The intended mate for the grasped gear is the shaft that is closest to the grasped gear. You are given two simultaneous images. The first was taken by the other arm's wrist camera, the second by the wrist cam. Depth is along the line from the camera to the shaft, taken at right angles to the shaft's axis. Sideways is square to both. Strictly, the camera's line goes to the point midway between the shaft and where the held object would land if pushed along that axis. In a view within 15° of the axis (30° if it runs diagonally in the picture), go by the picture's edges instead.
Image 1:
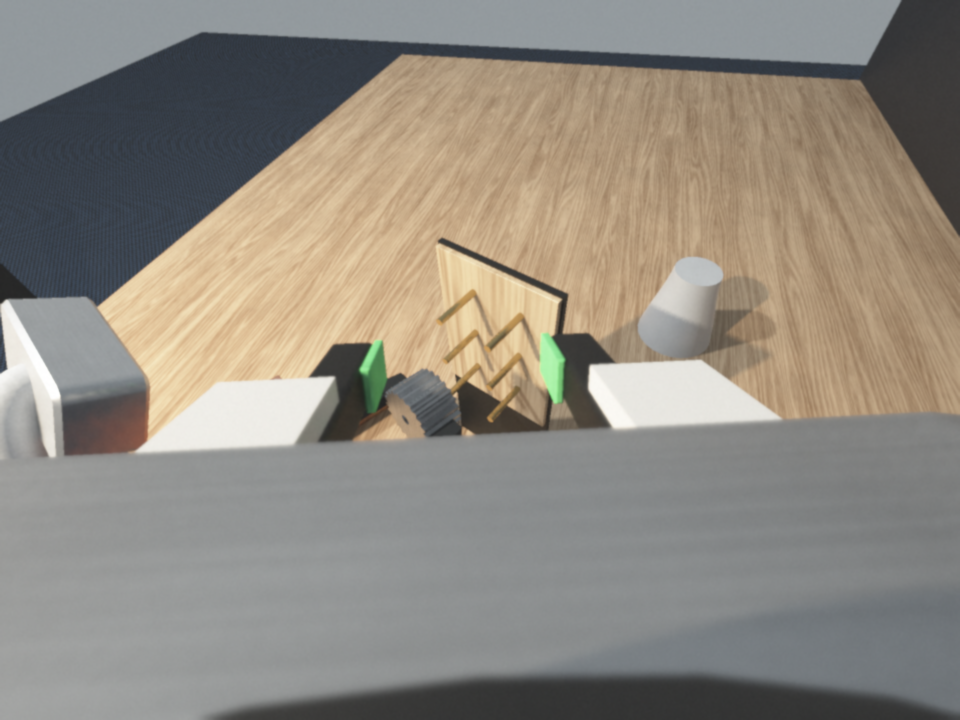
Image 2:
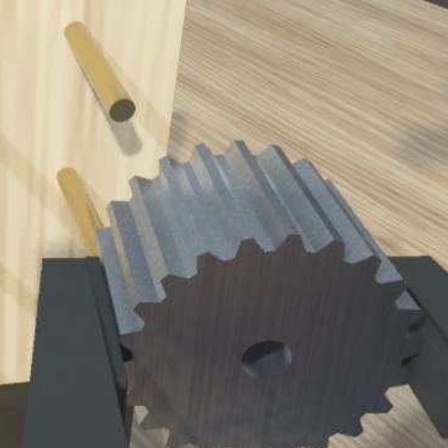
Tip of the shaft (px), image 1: (487, 349)
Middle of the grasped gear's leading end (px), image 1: (439, 396)
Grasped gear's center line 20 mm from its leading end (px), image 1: (410, 416)
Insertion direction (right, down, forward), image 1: [0.61, -0.62, 0.49]
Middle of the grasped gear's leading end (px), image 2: (218, 251)
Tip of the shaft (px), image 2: (122, 110)
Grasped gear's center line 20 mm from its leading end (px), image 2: (258, 340)
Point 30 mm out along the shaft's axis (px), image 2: (177, 201)
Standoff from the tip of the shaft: 45.0 mm
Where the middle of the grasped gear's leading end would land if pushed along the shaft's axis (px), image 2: (126, 102)
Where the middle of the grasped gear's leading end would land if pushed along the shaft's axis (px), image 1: (488, 347)
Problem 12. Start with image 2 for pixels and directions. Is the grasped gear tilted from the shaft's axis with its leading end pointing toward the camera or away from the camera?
Away
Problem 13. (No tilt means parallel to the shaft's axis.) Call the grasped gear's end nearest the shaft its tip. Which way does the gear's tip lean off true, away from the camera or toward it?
Away
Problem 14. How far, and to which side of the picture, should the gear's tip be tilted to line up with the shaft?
5° to the left
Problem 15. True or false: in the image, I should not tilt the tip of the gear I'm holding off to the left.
False
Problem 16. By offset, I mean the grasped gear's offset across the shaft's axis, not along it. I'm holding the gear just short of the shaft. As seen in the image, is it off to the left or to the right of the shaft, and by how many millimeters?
To the right, 1.4 mm
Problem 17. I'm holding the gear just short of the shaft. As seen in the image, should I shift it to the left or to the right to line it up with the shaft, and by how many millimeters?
To the left, 1.4 mm
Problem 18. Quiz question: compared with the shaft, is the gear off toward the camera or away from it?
Toward it
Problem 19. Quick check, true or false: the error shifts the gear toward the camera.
True
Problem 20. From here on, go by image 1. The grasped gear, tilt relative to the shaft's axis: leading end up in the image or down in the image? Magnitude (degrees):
Down, 10 degrees
